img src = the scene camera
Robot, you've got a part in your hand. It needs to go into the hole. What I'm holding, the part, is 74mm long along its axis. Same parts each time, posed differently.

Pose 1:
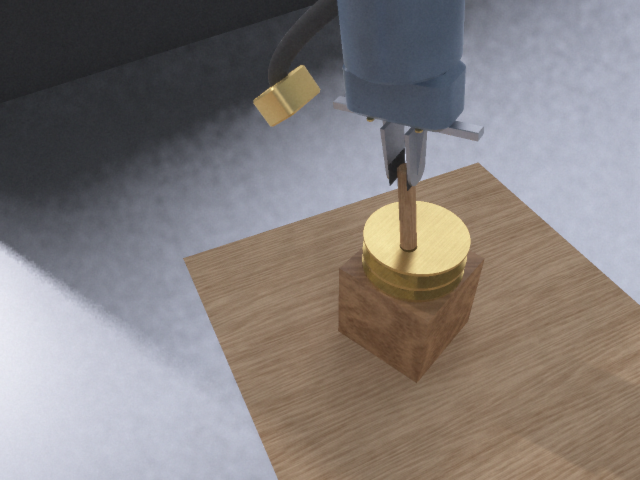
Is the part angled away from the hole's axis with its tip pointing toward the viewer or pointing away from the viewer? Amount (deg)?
toward, 0.1°

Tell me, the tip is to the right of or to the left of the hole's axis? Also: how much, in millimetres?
right, 0.1 mm
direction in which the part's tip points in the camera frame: [0.12, 0.73, 0.67]

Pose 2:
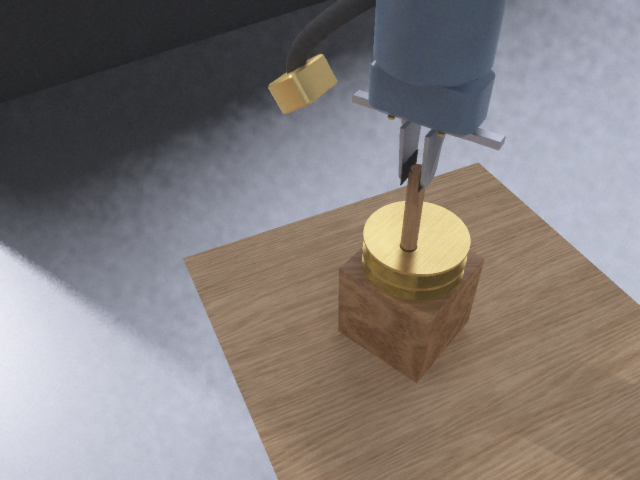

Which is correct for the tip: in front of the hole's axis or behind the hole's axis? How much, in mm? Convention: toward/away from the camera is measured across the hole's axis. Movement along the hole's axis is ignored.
0.0 mm

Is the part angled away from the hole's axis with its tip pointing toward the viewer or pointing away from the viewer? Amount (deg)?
0.0°

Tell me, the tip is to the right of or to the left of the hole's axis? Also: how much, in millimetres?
0.0 mm
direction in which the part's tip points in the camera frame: [0.01, 0.72, 0.69]

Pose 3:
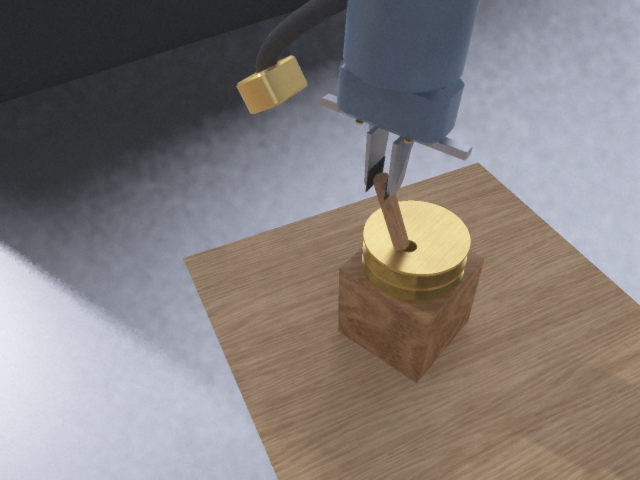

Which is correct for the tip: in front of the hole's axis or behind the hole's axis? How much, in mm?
in front, 2.5 mm

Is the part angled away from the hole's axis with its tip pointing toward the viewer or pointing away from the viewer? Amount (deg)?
away, 9.1°

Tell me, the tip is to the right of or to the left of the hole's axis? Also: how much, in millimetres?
left, 5.5 mm
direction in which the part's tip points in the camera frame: [0.28, 0.61, 0.74]

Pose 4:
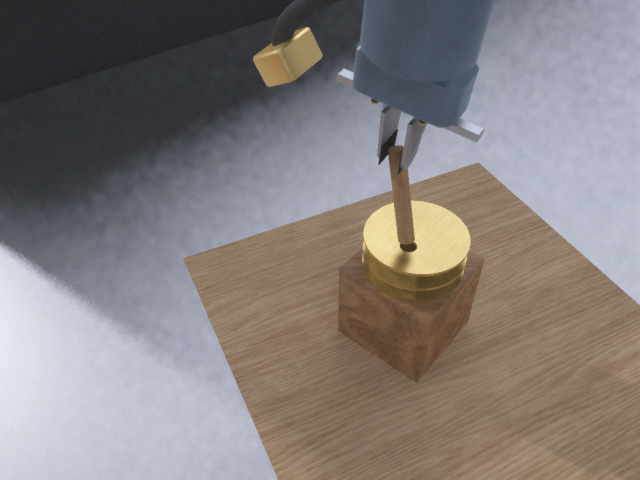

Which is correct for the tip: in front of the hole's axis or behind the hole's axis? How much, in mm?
in front, 4.4 mm

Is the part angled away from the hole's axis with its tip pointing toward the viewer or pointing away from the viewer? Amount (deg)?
toward, 16.7°

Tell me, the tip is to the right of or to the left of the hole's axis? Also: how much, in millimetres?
left, 1.8 mm
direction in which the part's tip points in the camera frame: [0.15, 0.89, 0.42]

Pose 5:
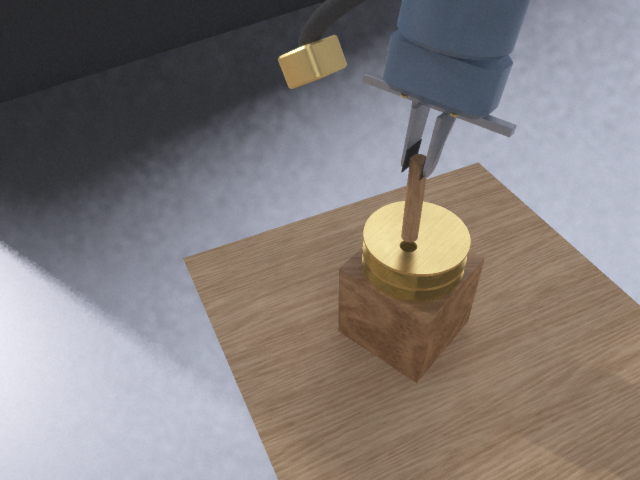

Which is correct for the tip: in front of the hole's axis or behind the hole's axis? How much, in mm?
in front, 0.1 mm

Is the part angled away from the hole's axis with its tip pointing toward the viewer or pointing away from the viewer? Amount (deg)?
0.0°

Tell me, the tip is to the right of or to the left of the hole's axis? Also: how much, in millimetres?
left, 0.2 mm
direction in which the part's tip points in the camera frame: [0.01, 0.72, 0.69]

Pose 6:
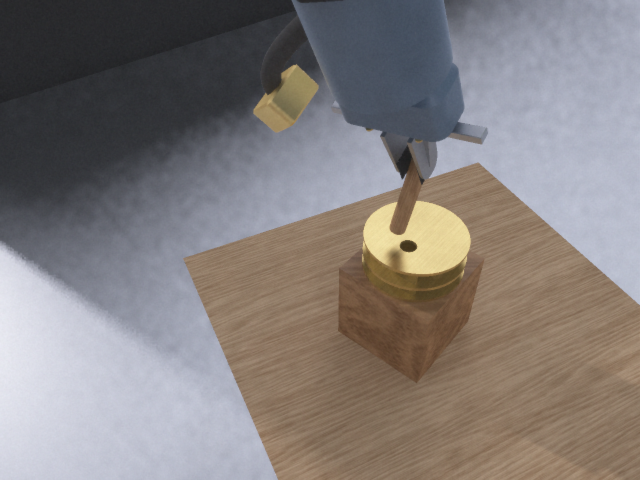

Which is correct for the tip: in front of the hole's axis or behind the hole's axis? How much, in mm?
behind, 3.7 mm

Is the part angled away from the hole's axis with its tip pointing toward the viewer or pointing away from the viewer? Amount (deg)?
away, 4.4°

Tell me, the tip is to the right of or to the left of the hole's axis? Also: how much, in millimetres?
left, 10.1 mm
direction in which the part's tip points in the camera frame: [-0.13, 0.64, 0.76]

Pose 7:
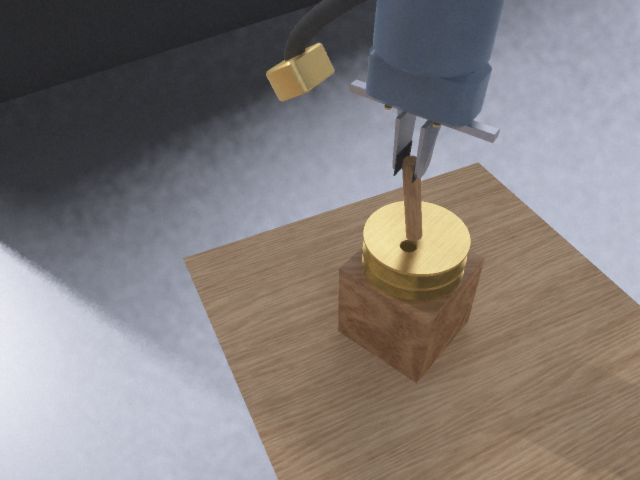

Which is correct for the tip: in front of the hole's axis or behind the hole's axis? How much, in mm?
behind, 8.4 mm

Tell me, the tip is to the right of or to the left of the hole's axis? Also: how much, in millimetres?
right, 3.4 mm
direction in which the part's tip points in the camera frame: [0.14, 0.71, 0.69]

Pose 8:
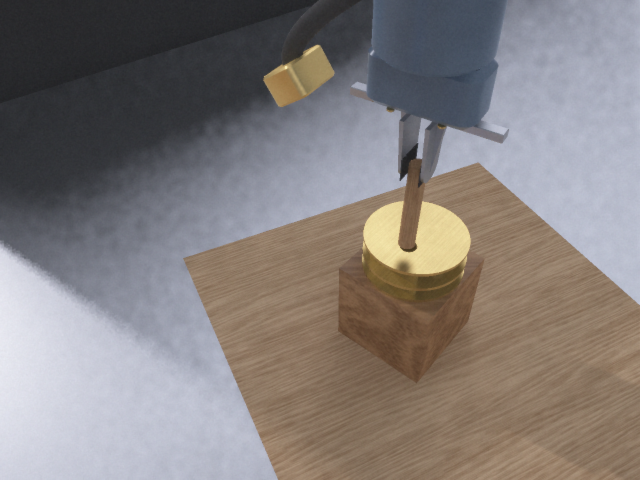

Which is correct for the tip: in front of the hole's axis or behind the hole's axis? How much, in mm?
in front, 9.8 mm

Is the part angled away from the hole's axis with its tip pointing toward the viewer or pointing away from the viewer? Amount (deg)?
toward, 1.6°

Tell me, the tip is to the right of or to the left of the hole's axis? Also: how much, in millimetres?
left, 1.8 mm
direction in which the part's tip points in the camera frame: [-0.02, 0.74, 0.68]
